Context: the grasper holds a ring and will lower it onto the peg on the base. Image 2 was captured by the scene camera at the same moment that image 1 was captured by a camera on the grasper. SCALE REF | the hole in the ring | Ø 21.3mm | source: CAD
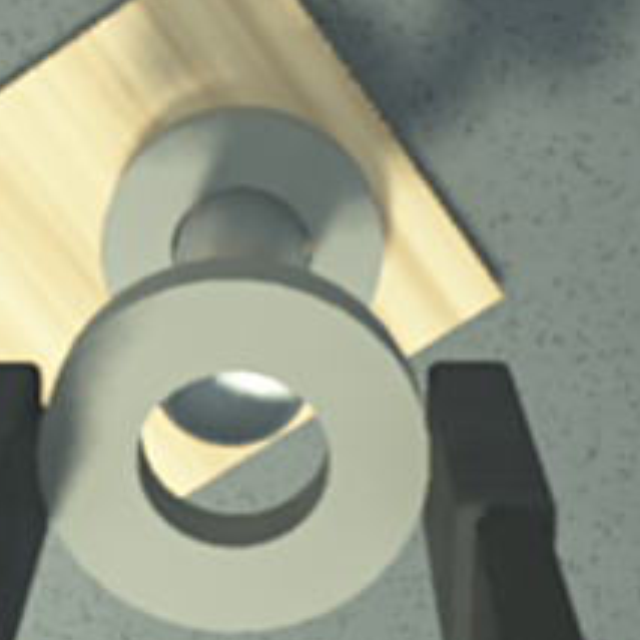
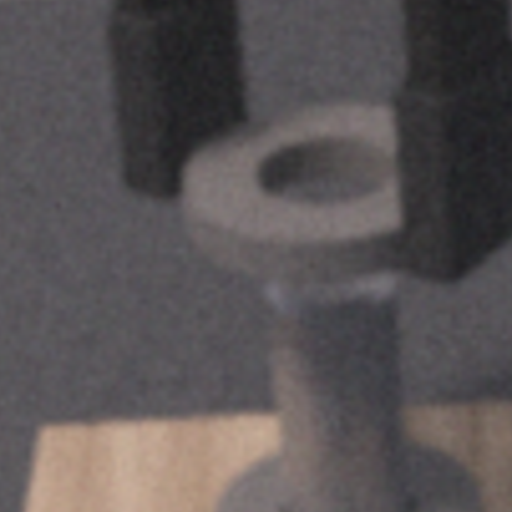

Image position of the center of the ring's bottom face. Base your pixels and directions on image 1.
(235, 431)
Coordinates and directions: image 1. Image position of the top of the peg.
(230, 381)
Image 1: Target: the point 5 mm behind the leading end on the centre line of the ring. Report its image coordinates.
(234, 452)
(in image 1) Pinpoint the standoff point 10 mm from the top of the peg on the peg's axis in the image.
(226, 420)
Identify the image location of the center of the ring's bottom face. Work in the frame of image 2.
(329, 211)
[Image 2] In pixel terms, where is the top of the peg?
(330, 275)
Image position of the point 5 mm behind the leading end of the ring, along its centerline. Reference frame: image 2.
(327, 182)
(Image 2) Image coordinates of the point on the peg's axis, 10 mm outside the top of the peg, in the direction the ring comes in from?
(325, 218)
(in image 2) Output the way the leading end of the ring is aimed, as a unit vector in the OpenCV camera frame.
[0.04, 0.91, 0.42]
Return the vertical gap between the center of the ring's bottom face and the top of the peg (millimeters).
11.8
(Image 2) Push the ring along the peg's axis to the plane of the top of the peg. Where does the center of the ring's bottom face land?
(334, 278)
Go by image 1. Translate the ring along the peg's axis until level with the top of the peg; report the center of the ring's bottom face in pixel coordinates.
(239, 384)
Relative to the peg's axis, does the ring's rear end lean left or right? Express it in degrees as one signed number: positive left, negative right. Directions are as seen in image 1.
0.0
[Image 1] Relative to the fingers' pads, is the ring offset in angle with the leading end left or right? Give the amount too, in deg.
0.0 deg
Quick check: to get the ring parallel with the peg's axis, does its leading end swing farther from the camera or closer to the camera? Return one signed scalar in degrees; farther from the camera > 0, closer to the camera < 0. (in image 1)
0.0
